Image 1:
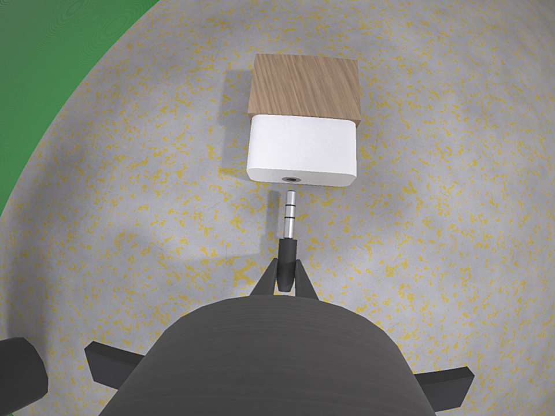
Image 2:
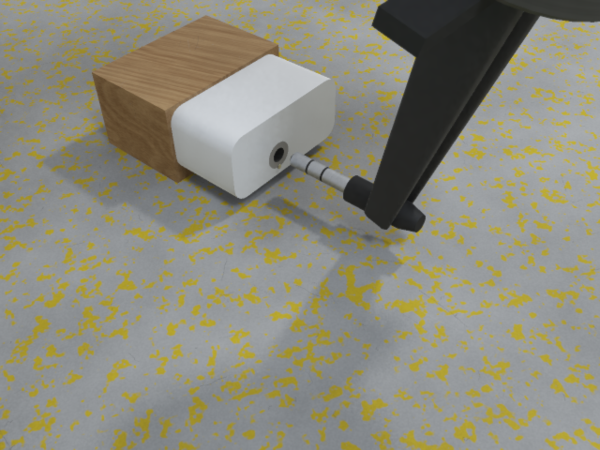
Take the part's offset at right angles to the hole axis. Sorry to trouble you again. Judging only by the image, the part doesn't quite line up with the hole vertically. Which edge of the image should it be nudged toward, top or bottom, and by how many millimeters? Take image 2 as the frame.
Bottom, 2 mm

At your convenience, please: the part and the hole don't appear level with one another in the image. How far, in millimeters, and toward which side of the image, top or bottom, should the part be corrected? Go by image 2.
Toward the bottom, 2 mm
